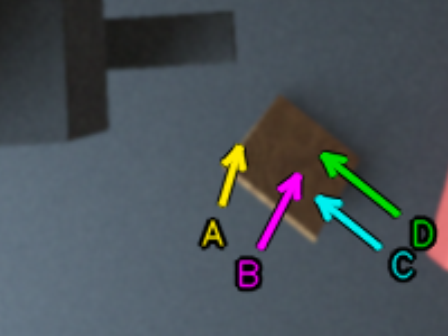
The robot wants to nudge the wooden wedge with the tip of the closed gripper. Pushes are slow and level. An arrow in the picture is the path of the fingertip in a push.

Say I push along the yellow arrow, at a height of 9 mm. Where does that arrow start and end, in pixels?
From [222, 203] to [239, 148]

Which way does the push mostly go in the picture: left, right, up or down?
up

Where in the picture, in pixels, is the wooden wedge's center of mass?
[286, 172]

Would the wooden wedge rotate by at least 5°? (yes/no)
yes
